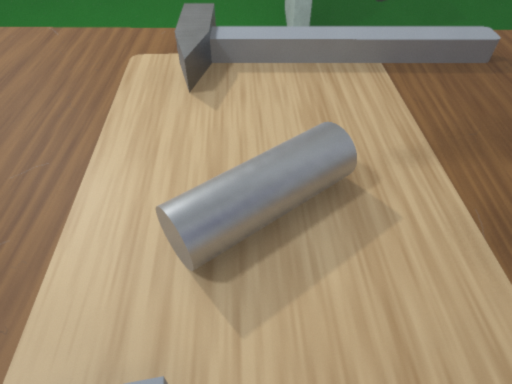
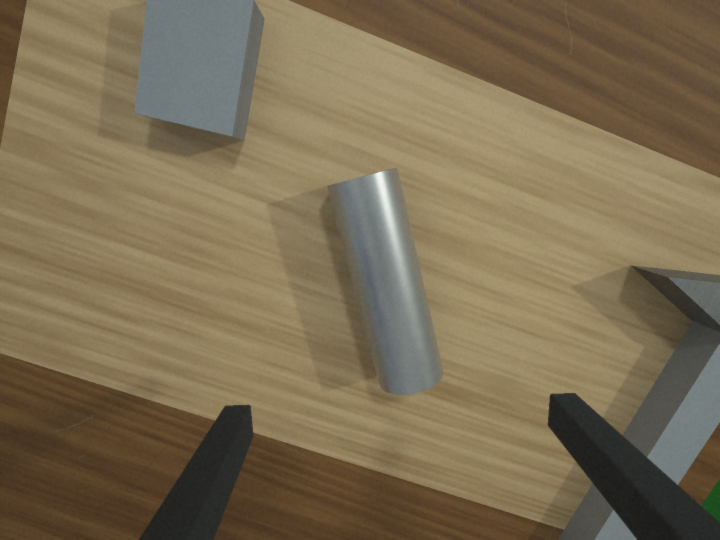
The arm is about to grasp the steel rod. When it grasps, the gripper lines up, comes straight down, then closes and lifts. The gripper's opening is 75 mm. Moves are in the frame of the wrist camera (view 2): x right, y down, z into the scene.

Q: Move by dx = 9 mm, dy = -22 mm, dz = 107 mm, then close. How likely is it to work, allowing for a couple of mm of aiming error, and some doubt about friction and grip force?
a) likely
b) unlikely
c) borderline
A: c

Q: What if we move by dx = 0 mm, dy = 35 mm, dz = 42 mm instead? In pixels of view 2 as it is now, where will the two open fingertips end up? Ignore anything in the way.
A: (282, 478) and (495, 470)

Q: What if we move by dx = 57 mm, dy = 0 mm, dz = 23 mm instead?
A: (456, 393) and (698, 385)
